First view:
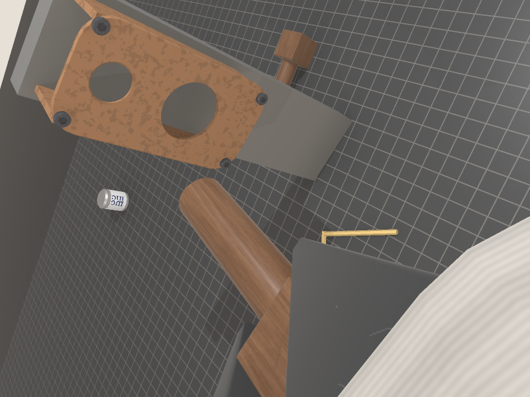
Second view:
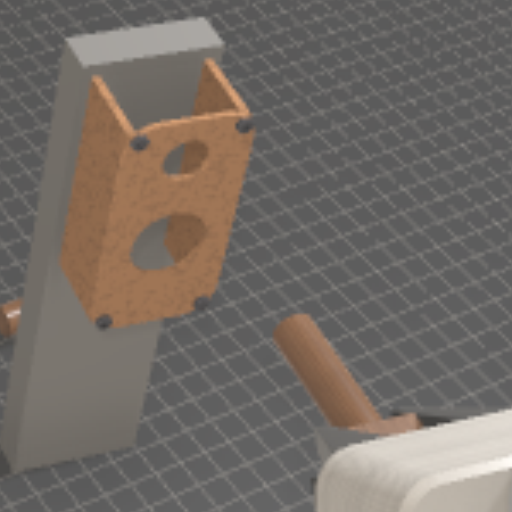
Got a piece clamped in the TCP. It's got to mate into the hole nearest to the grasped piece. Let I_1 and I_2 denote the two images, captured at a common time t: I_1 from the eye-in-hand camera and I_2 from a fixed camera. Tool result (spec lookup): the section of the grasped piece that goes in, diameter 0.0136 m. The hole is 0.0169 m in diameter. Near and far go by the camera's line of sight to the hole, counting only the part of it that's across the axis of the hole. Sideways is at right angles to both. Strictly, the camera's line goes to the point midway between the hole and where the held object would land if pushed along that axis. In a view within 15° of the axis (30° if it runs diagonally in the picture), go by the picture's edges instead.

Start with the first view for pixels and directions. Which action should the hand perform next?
It's lined up and straight, so guide it straight in.
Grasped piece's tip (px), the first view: [200, 197]
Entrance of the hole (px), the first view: [112, 84]
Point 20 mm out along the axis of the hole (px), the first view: [130, 105]
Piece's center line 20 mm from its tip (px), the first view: [235, 240]
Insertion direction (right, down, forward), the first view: [-0.55, -0.56, 0.62]
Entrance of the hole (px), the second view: [186, 161]
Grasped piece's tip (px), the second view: [292, 330]
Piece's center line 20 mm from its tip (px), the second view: [325, 377]
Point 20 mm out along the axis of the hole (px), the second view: [212, 201]
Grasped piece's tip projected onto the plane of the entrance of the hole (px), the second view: [182, 161]
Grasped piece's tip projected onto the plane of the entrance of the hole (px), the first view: [110, 87]
